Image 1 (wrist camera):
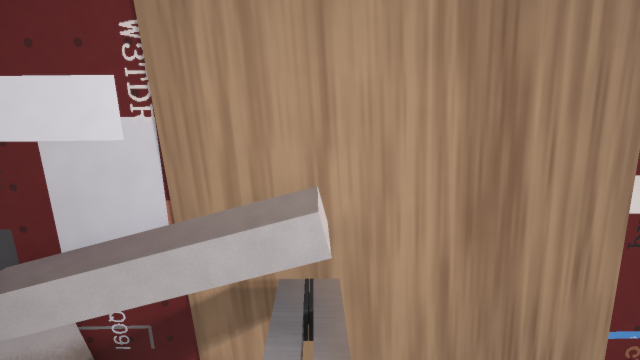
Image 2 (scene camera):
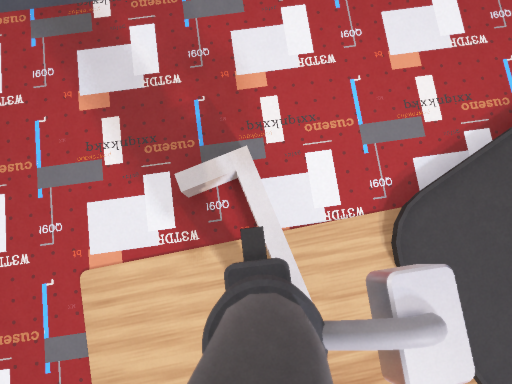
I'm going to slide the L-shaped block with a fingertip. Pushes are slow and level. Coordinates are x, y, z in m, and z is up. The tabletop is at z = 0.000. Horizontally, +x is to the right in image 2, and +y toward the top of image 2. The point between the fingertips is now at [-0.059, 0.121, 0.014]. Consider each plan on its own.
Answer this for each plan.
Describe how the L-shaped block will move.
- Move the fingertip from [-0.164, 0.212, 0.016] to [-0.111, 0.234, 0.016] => It slides, and turns clockwise by about 15° (seen from above).
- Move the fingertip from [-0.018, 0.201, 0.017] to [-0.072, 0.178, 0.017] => It slides, and turns clockwise by about 25° (seen from above).
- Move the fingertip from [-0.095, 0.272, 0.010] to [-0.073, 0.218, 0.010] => It slides along with almost no turn.
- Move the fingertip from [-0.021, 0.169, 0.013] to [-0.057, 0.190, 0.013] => It slides, and turns clockwise by about 15° (seen from above).
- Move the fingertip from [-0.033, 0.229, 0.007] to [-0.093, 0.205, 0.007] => It slides, and turns counterclockwise by about 25° (seen from above).
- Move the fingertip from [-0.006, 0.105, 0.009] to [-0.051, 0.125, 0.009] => It slides, and turns clockwise by about 15° (seen from above).
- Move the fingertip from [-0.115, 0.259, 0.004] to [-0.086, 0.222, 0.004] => It slides along with almost no turn.
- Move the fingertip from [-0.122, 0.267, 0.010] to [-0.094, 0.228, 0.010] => It slides along with almost no turn.
